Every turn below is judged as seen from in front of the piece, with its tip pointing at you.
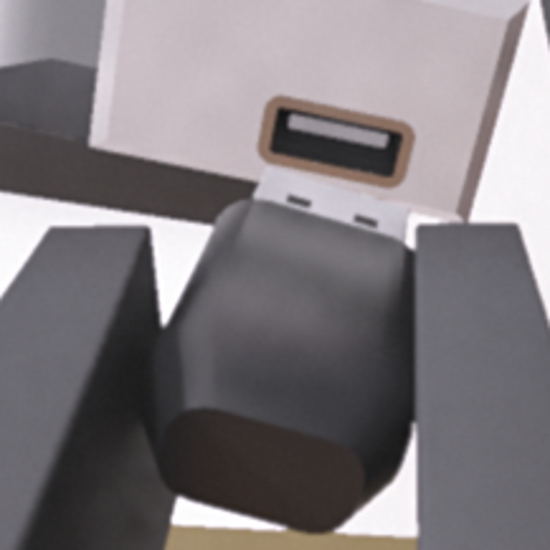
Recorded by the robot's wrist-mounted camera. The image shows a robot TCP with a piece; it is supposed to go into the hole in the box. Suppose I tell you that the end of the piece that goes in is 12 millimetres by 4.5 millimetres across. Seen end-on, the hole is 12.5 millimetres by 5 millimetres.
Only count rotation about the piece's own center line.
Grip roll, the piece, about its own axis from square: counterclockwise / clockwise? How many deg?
Counterclockwise, 17 deg

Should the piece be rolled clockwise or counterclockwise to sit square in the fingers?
Clockwise
